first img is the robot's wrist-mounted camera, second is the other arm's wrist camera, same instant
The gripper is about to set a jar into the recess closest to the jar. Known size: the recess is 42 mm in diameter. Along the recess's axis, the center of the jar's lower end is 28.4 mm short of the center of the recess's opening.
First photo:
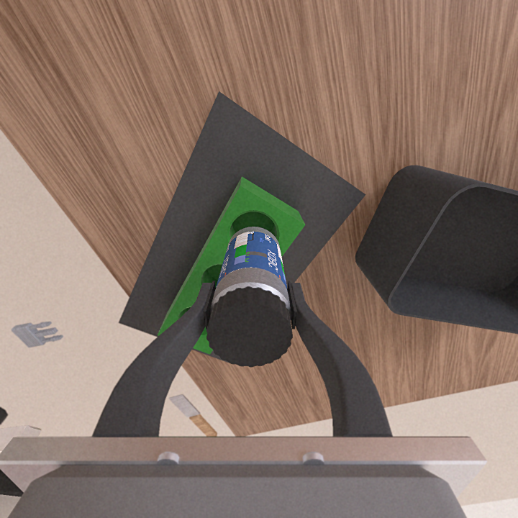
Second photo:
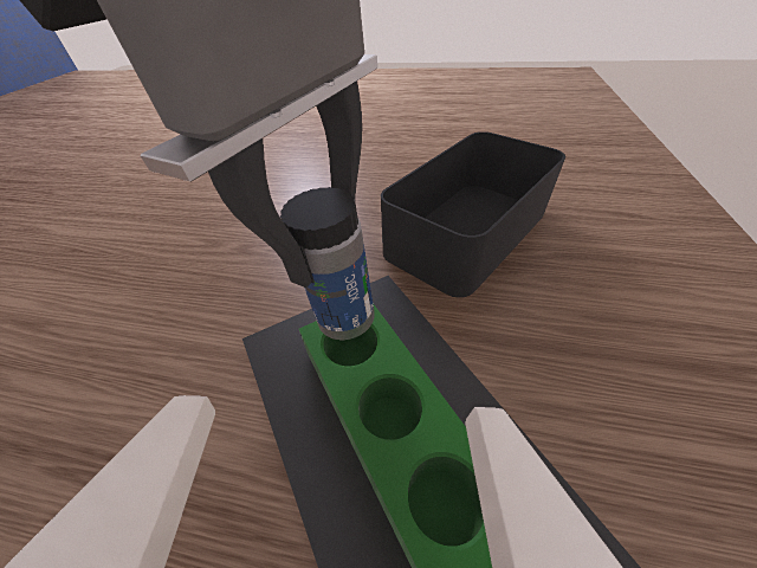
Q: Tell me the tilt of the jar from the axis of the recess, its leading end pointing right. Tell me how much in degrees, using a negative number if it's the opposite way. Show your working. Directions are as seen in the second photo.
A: Leading end at (346, 317)
50 mm back along its center line: (333, 266)
If it were straight, that would be at (337, 265)
The difference has a component of 4.1 px left
At about 1.68 px/mm, that's 4.1 / 1.68 = 2.4 mm
Its tail end leans asin(2.4 / 50) = 3° that way, so its leading end points right
=> 3
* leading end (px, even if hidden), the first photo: (253, 250)
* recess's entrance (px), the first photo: (253, 235)
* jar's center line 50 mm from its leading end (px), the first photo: (252, 286)
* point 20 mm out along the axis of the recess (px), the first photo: (253, 245)
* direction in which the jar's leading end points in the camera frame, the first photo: [0.00, -0.46, 0.89]
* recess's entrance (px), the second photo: (350, 340)
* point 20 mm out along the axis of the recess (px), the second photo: (347, 324)
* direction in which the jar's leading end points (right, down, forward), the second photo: [0.10, 0.68, 0.72]
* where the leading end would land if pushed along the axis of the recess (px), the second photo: (350, 340)
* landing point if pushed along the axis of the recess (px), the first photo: (253, 235)
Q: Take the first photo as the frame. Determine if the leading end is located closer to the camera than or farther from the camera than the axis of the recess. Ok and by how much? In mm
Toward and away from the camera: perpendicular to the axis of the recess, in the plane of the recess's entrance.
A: farther, 0.1 mm
